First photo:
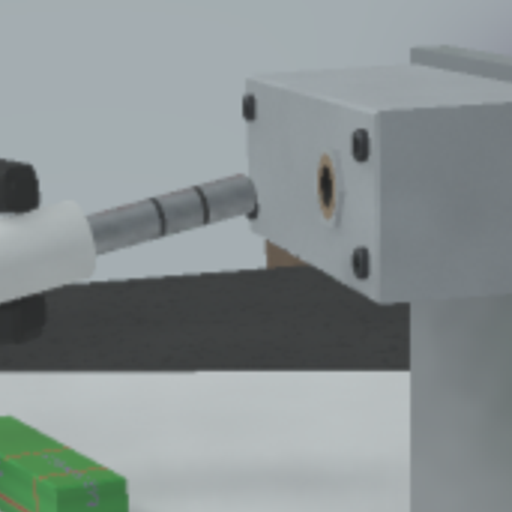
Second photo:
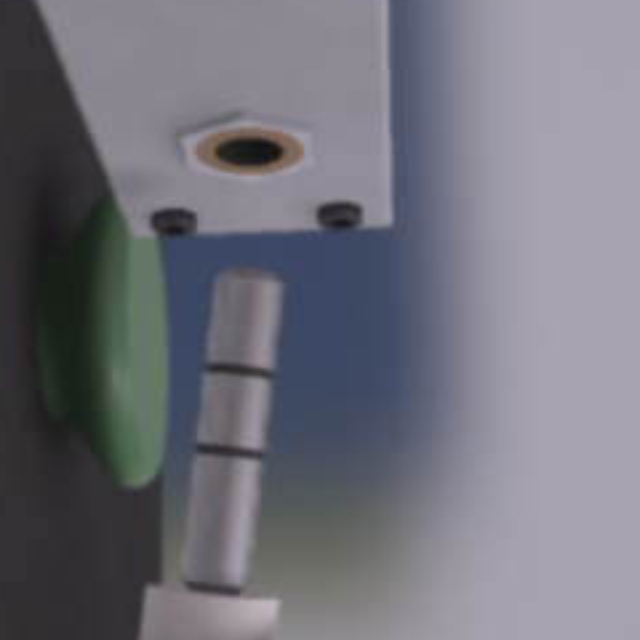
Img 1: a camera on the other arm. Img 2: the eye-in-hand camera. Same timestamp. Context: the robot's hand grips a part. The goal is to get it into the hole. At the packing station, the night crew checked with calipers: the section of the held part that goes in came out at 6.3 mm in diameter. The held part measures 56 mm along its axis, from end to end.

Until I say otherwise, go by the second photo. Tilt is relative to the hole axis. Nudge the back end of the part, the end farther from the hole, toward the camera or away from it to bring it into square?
Toward the camera

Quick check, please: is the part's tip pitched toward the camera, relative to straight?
Yes

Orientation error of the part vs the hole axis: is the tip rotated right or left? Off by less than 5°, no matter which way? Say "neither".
right

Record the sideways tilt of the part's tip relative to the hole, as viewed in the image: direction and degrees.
Right, 8°
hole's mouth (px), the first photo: (326, 186)
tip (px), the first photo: (250, 191)
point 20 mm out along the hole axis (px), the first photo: (204, 195)
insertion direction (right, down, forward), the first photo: [0.98, -0.10, 0.15]
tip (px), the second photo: (251, 272)
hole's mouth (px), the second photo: (249, 152)
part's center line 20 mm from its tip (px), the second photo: (226, 484)
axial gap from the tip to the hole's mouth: 12.4 mm
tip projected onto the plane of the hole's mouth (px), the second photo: (249, 151)
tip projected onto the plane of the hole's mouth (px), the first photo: (326, 186)

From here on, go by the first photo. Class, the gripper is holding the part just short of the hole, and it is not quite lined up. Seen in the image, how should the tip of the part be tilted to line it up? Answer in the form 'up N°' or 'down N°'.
down 10°

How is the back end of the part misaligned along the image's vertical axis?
Tilted down
